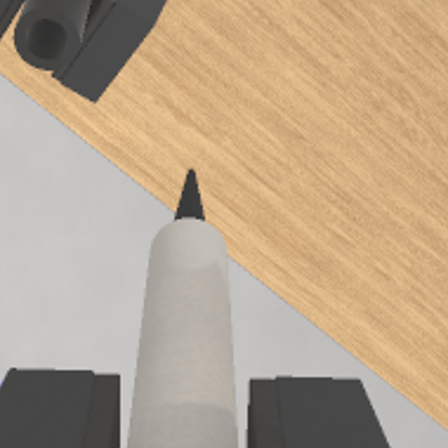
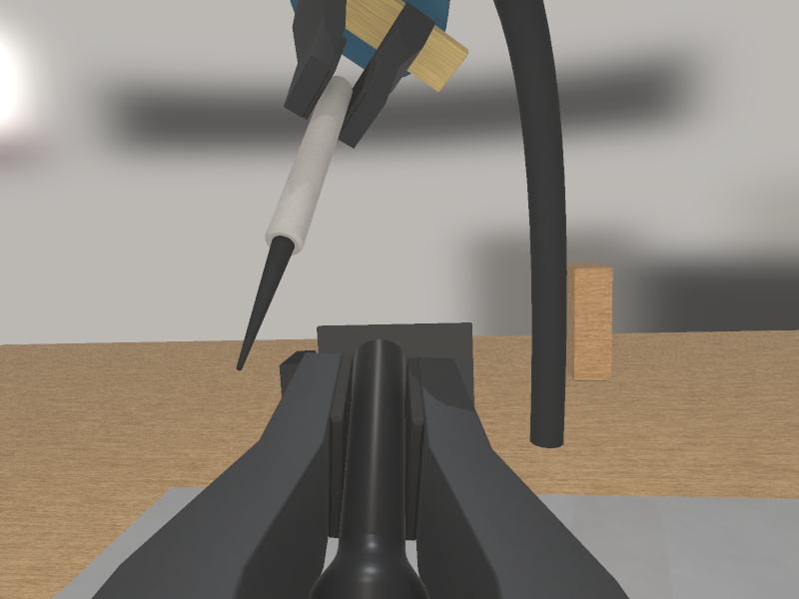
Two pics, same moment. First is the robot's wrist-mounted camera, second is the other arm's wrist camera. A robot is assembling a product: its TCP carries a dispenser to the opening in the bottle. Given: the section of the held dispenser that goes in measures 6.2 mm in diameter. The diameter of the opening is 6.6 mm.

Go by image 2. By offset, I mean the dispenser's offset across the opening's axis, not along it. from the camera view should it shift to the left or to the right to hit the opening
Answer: to the right
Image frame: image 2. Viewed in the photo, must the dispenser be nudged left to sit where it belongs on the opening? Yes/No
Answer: No
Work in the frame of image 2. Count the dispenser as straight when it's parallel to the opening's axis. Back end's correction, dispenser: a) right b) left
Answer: b
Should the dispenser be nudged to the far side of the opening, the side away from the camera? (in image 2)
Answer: No
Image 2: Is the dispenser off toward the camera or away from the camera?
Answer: away from the camera
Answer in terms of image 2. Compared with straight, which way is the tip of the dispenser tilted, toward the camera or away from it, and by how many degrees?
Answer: Away from the camera, 11°
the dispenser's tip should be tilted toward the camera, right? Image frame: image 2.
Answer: yes
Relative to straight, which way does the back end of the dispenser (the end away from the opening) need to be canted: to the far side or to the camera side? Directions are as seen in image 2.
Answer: Far side
